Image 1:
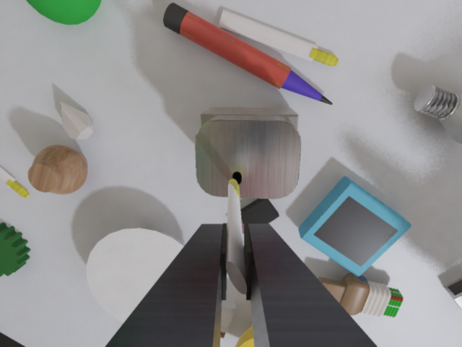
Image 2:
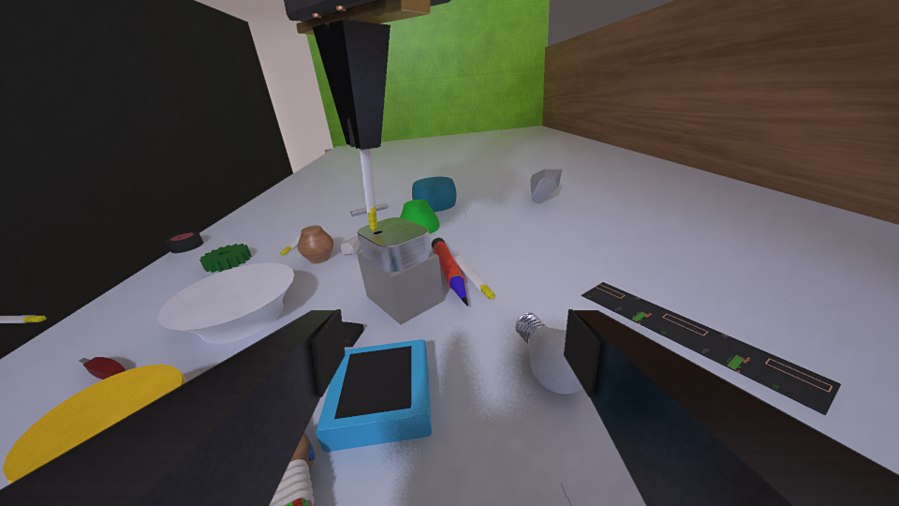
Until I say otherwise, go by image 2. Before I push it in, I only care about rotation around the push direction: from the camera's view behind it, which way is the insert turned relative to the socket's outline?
Counterclockwise
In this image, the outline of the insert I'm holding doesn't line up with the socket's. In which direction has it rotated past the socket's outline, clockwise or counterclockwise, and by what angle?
Counterclockwise, 25°.
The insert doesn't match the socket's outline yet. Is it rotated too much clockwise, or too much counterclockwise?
It's rotated too much counterclockwise.
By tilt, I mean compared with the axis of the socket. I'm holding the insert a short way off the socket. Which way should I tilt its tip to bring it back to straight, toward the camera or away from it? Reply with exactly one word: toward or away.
toward
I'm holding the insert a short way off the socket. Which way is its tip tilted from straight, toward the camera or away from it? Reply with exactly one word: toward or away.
away
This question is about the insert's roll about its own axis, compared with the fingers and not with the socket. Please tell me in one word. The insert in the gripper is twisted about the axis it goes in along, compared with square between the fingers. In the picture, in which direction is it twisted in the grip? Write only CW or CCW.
CCW
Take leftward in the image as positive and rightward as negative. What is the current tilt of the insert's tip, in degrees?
5°
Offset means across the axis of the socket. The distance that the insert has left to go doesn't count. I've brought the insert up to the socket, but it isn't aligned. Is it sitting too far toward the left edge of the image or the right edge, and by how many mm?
The left edge, 2.6 mm
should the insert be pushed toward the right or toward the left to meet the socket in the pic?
toward the right
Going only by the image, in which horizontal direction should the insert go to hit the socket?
Rightward
